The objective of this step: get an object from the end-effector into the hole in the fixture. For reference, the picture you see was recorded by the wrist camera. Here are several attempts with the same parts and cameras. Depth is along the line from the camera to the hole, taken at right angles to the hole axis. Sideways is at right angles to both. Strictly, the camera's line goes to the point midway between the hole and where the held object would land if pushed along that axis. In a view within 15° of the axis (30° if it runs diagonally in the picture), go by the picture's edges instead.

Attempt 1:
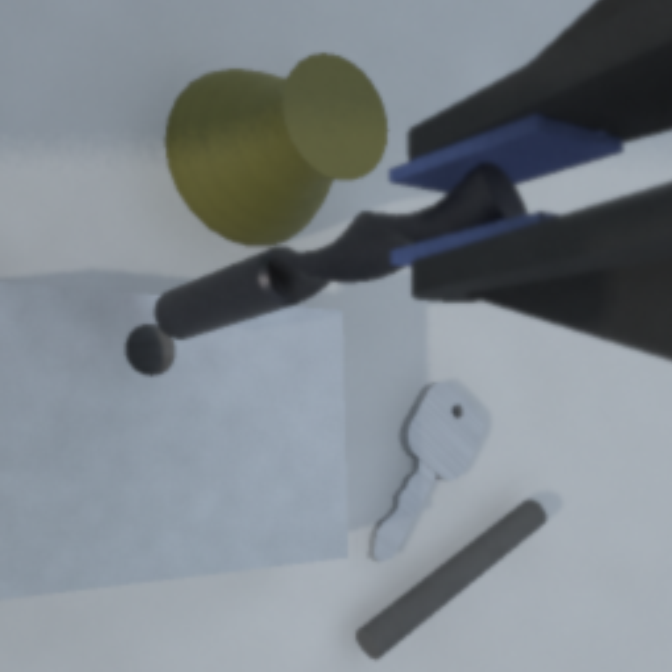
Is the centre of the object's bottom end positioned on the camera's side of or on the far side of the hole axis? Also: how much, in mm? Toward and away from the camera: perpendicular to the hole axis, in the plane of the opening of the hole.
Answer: far side, 2.0 mm

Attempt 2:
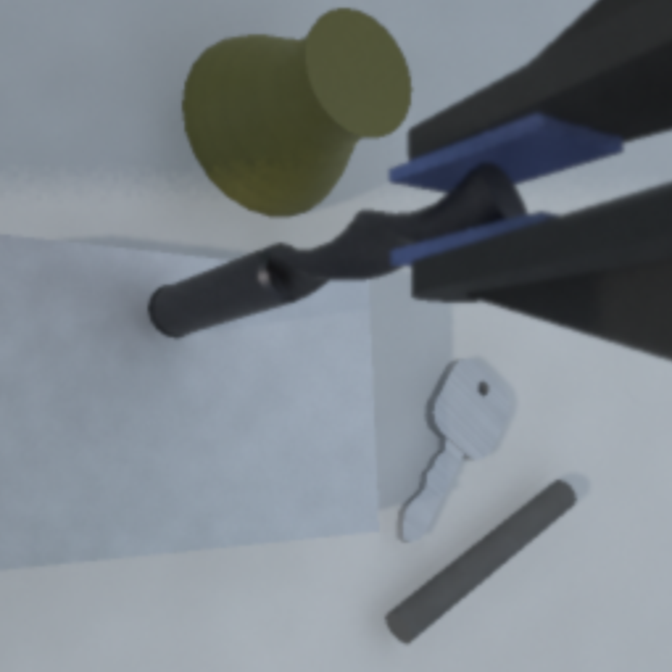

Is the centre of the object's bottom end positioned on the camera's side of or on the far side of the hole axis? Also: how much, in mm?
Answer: far side, 0.1 mm

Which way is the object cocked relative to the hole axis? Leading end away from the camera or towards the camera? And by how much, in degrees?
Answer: 0°

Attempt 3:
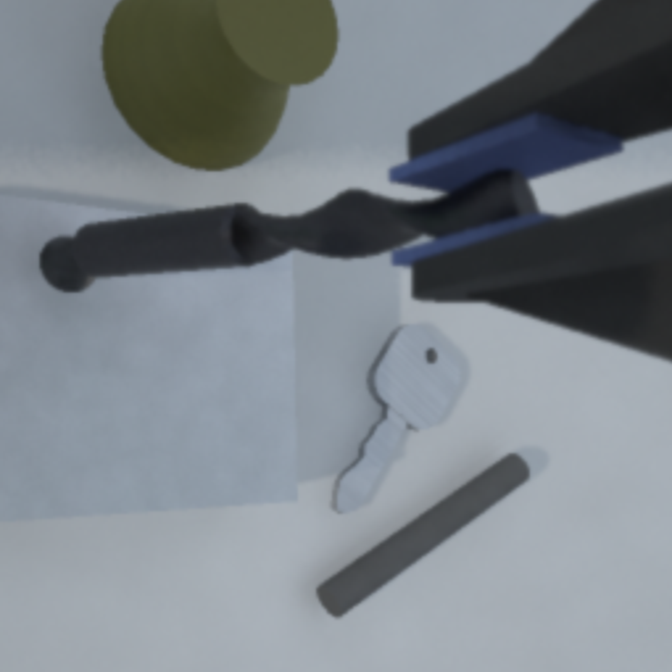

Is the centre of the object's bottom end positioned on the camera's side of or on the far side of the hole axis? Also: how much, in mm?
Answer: far side, 2.6 mm

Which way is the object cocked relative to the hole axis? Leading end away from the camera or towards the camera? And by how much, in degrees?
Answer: towards, 11°

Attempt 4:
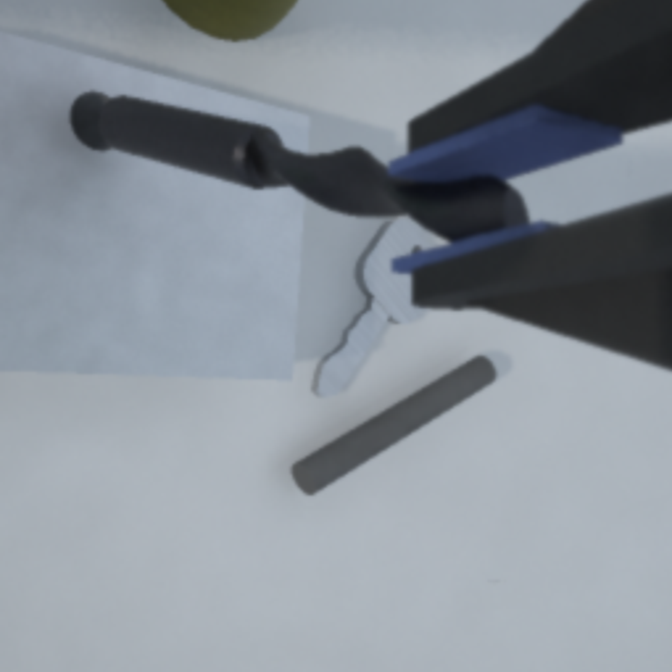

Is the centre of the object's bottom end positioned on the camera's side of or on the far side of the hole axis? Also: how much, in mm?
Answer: far side, 1.4 mm

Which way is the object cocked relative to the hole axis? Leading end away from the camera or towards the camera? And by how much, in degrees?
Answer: towards, 1°

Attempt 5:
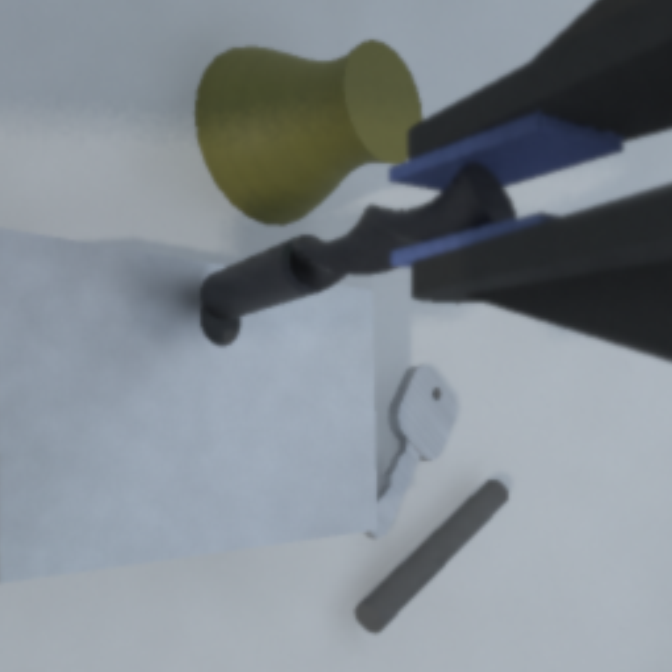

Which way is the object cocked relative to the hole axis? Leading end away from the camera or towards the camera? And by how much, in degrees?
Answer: away, 20°

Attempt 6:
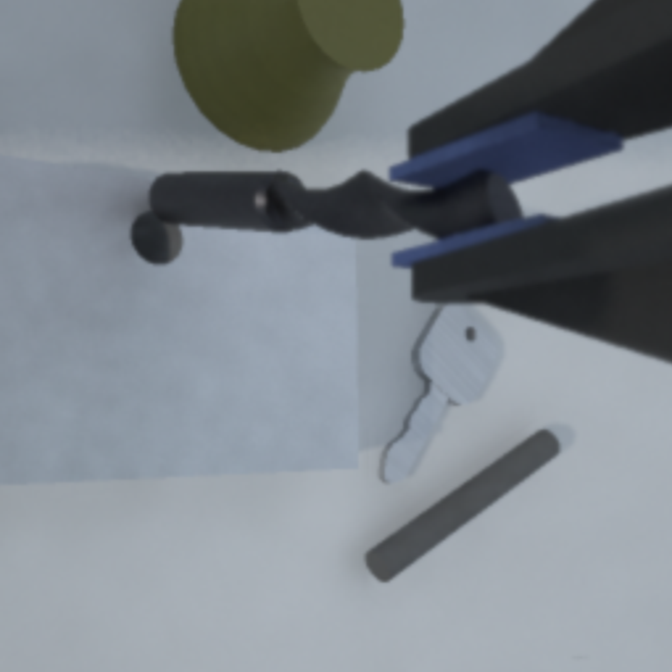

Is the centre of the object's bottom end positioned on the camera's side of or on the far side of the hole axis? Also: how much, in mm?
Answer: far side, 4.1 mm

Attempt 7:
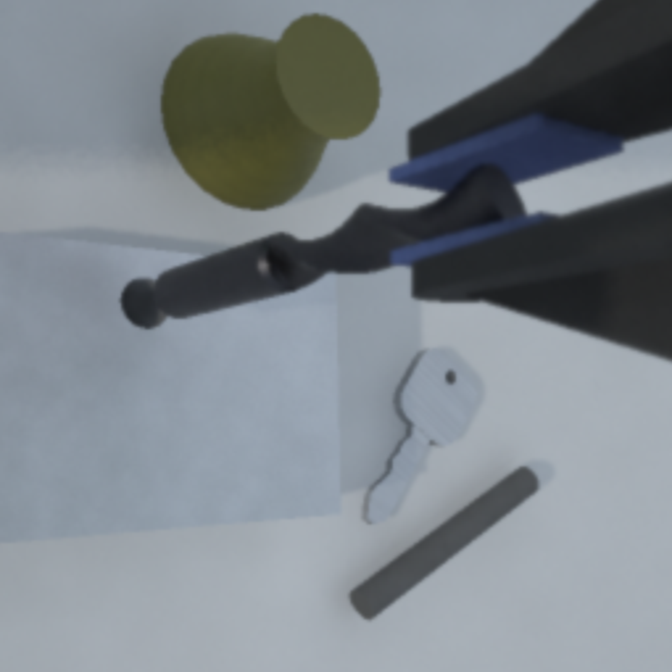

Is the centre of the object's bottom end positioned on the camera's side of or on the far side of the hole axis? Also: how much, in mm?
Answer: 0.0 mm

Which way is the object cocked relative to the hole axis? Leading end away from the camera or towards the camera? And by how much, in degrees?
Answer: 0°

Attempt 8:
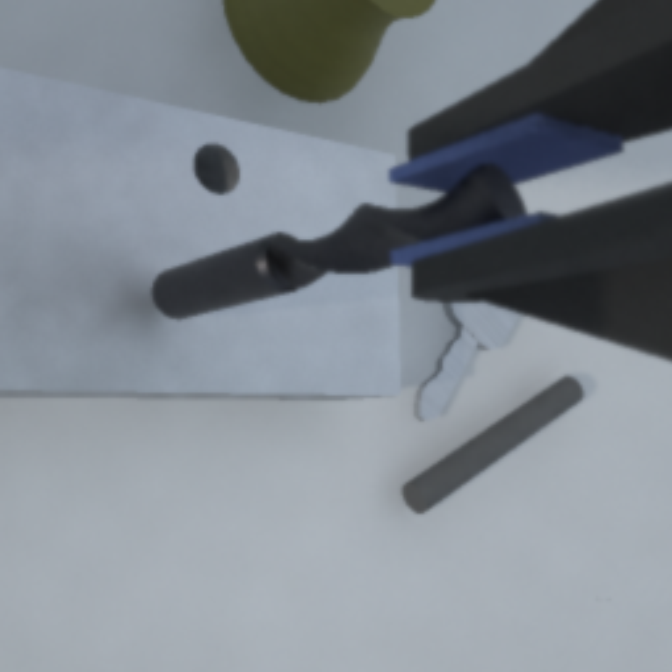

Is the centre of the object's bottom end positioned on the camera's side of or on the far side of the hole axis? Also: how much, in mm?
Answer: camera's side, 22.2 mm

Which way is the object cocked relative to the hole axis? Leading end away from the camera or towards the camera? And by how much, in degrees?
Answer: 0°
